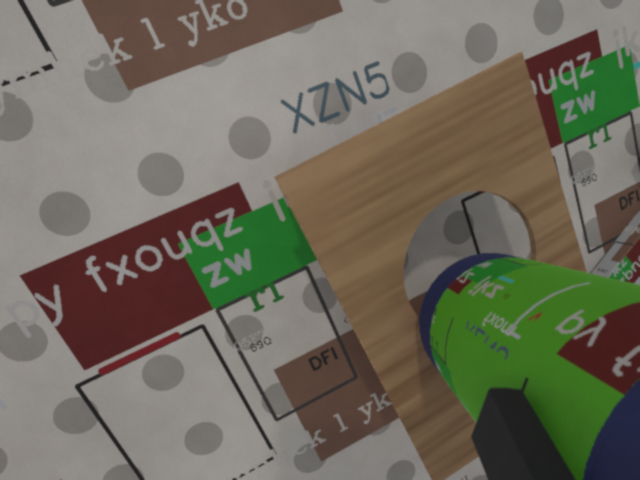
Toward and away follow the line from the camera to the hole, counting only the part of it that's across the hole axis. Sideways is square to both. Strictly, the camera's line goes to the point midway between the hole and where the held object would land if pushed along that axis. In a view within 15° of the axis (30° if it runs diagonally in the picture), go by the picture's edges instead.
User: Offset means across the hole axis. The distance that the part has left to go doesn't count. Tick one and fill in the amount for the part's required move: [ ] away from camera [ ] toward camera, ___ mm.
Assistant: Toward camera, 7.8 mm

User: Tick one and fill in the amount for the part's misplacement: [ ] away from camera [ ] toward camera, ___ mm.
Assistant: Away from camera, 7.8 mm

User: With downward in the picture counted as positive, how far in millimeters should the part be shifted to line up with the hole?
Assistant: -15.6 mm

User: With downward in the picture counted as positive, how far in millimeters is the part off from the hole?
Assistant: +15.6 mm

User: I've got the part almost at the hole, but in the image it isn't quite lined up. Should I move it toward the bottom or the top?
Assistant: top

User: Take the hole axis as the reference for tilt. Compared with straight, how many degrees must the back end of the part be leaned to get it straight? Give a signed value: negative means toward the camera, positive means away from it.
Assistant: +13°
